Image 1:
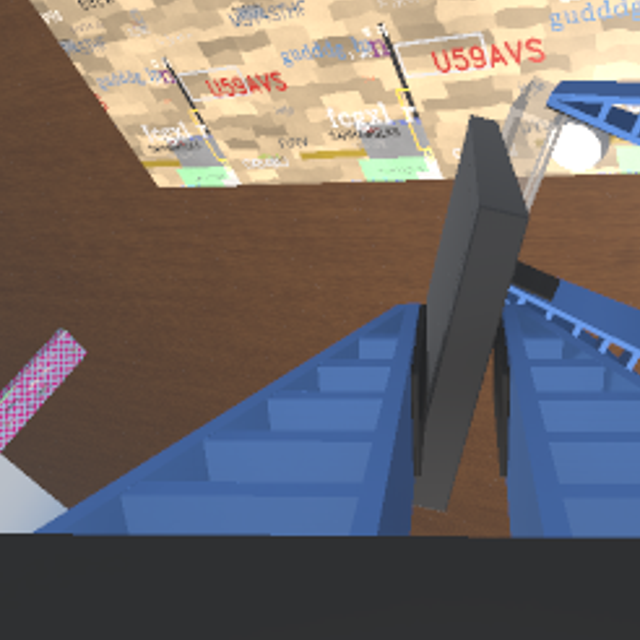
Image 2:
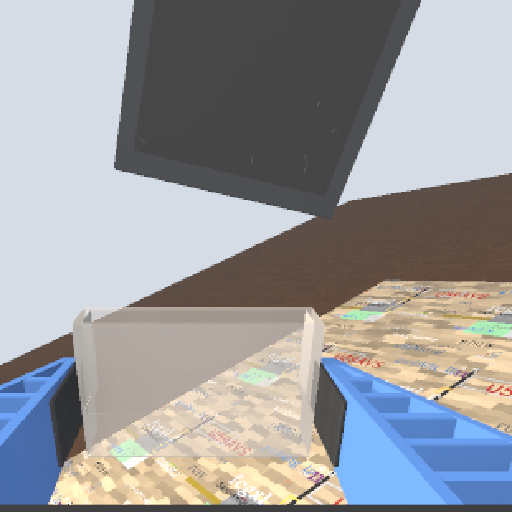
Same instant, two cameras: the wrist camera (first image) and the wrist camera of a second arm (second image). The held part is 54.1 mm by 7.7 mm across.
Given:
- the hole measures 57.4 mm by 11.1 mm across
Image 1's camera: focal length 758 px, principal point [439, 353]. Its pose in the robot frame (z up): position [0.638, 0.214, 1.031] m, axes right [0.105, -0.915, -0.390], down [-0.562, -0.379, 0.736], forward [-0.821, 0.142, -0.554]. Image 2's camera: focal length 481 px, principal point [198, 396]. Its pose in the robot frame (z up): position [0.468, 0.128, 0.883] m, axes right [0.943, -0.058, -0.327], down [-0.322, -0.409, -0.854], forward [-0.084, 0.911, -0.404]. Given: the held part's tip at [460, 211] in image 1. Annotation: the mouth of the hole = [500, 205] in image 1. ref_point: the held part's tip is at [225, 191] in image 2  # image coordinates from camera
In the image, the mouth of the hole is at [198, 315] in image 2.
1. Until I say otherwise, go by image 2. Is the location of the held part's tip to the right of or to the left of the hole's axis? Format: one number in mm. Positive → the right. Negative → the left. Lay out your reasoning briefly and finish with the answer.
Tip at [225, 191], hole at [198, 315]
Gap along the axis ≈ 29.0 mm
Pushed straight in, it lands at [222, 306]
Its miss has a component of 24.6 px to the right
Scale that way ≈ 3.78 px/mm
Offset = 24.6 / 3.78 = 6.5 mm
Answer: 6.5
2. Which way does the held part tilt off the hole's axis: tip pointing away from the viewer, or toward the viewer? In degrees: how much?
12° away
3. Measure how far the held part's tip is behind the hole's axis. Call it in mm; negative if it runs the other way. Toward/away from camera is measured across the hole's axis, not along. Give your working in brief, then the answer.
Image 2: tip at [225, 191], hole at [198, 315]
Image 1: tip at [460, 211], hole at [500, 205]
Let g be the gap along the axis, d the offset away from image 2's camera, and s the offset to the right in image 2
s ≈ 6.5 mm
In image 2 it looks 30.0 mm out along the axis: 0.95 g + 0.3 d - 0.01 s = 30.0
In image 1 it looks -8.9 mm across the axis (right is positive): -0.99 d - 0.14 s = -8.9
Solving: g = 29.1 mm, d = 8.1 mm
Answer: 8.1
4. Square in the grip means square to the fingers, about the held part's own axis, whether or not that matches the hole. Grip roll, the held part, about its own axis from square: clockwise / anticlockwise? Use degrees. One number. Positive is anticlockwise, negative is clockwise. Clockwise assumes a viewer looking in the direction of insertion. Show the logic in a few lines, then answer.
Across its tip, its midline runs from [114, 165] to [326, 214]
Square in the fingers, that would run from [116, 173] to [317, 205]
So it's rolled about 14° clockwise
Answer: -14
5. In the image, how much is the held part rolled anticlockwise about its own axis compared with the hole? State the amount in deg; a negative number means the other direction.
6
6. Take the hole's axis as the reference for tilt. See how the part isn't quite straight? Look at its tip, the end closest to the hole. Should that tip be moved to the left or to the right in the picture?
Right
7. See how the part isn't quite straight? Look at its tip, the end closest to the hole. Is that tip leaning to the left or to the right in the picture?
Left
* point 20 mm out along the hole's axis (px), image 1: [485, 229]
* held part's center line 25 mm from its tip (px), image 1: [460, 235]
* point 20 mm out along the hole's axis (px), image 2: [198, 234]
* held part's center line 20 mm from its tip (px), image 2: [250, 98]
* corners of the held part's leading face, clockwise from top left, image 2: [115, 160], [322, 209], [331, 219], [113, 169]
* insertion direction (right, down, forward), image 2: [0.00, 0.89, 0.45]
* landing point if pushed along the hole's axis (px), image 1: [485, 177]
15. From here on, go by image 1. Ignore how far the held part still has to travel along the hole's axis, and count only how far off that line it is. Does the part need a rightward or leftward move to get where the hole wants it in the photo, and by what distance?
Rightward, 5.5 mm
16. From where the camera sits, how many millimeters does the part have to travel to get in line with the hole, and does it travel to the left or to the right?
5.5 mm, to the right
